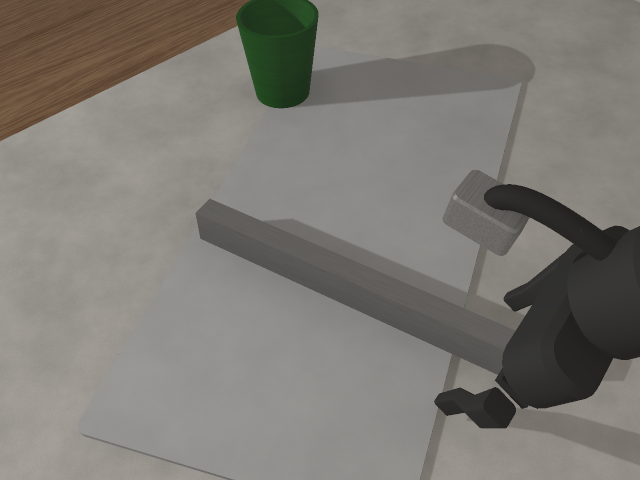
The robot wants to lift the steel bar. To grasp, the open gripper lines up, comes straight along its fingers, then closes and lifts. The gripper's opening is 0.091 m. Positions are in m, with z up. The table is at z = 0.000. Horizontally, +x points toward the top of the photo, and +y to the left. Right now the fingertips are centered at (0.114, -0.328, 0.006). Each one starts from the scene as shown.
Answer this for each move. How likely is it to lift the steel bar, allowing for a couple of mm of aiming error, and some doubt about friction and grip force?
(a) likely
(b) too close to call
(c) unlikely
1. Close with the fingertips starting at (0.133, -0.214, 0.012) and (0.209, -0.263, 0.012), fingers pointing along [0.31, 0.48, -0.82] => a
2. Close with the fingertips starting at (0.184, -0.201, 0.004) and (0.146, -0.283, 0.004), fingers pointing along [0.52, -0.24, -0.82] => c
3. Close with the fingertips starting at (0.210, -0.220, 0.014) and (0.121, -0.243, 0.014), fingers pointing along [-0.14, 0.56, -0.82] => c
